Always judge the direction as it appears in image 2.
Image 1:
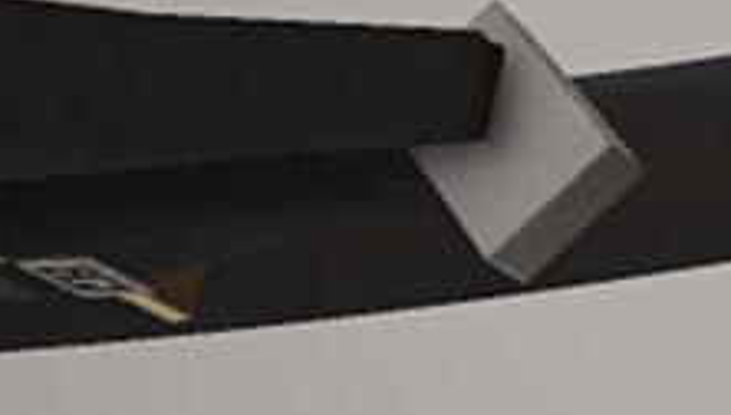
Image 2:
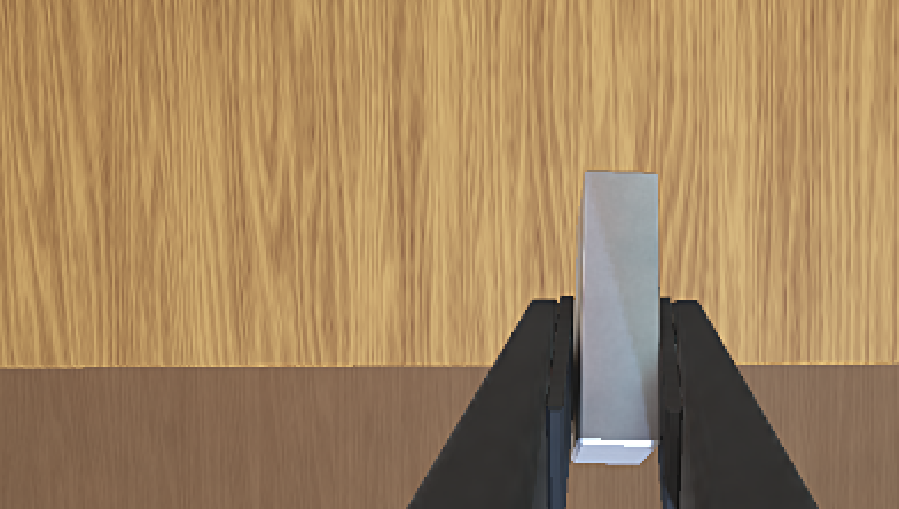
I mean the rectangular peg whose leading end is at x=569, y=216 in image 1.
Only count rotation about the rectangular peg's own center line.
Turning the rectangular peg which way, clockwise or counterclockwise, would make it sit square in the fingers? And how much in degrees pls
counterclockwise, 4.5 degrees
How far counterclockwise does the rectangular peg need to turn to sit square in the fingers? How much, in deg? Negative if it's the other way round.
4.5
